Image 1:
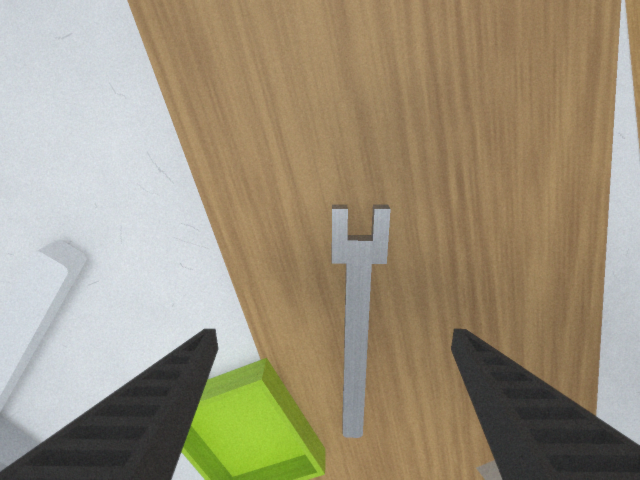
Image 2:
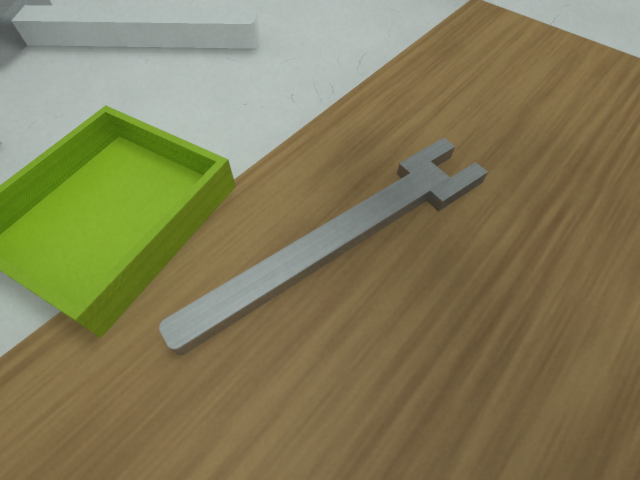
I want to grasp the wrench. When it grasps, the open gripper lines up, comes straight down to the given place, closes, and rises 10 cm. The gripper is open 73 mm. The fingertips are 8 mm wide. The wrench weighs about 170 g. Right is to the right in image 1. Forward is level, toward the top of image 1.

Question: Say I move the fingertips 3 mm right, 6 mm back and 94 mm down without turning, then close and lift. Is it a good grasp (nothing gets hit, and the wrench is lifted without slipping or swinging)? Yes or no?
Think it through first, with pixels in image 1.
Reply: Open fingertips: (271, 241) and (404, 240)
Their height above the table: 5 mm
Way in: clear.
The fingers overlap it by 3 mm from their tips.
Width at the pads: 31 mm
Once gripped, the pads press on it head-on.
Weight: about 170 g
Center of mass: (356, 324), 57 mm horizontally from the middle of where it's gripped
The pads can hold that.
Answer: Yes

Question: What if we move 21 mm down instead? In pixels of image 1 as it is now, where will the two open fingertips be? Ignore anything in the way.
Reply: (233, 302) and (434, 302)

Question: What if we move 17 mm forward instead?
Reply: (211, 292) and (460, 292)

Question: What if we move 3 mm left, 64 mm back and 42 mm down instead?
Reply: (249, 393) and (400, 393)

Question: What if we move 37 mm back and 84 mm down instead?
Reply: (266, 299) and (396, 299)

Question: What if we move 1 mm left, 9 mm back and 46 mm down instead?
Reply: (245, 289) and (413, 289)

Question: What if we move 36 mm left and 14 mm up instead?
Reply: (76, 368) and (336, 369)
